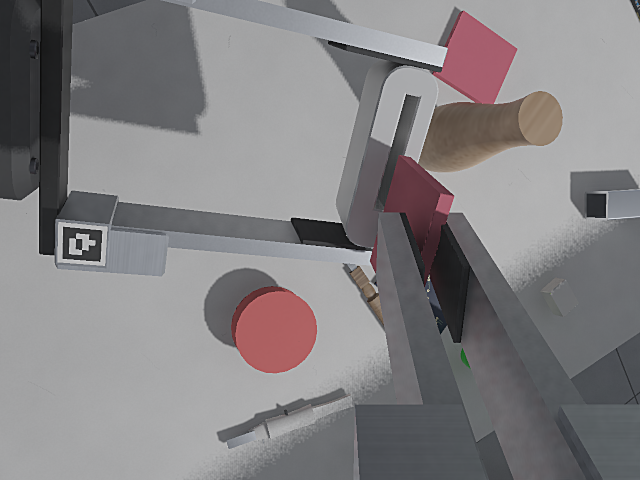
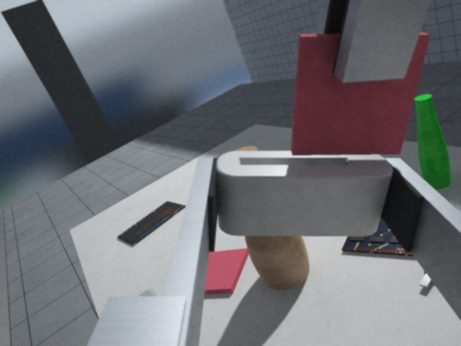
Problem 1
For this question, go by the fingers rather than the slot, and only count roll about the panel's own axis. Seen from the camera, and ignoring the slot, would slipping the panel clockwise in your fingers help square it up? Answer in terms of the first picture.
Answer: No
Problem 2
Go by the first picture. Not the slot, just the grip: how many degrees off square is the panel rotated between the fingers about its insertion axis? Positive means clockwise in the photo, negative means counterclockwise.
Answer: 13°
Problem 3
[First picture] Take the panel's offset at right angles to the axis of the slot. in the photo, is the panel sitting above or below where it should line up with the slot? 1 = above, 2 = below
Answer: 2
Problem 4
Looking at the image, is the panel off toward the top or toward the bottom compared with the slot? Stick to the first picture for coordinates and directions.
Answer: It's off toward the bottom of the image.
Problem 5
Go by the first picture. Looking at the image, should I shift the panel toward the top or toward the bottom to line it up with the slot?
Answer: Shift it toward the top of the image.
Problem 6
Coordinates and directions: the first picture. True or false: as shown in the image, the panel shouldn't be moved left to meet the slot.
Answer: True
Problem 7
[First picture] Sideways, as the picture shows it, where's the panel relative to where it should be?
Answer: Too far left
